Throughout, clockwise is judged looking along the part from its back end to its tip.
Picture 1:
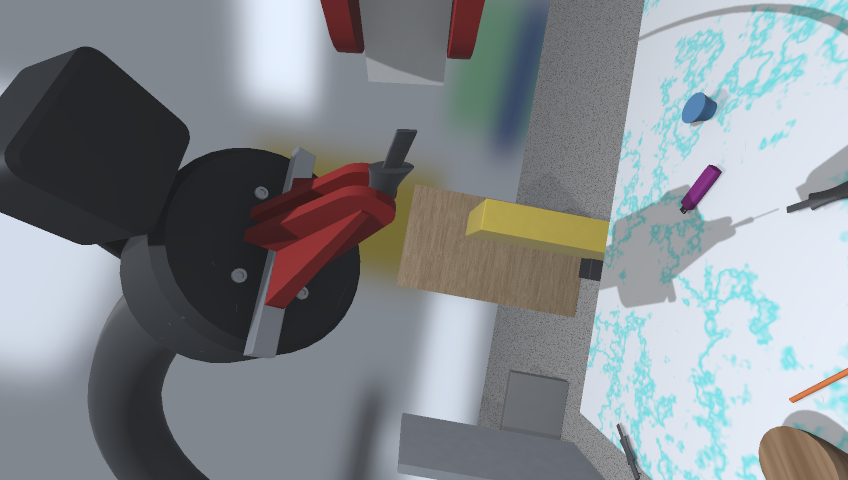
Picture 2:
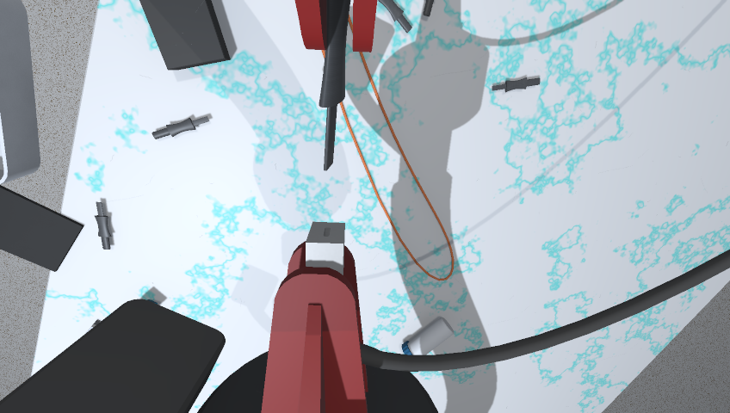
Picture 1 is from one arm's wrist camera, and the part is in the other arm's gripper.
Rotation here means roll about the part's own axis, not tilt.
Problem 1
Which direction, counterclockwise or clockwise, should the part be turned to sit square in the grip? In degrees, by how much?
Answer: 15.2° counterclockwise

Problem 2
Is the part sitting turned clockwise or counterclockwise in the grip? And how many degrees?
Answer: 15.2° clockwise
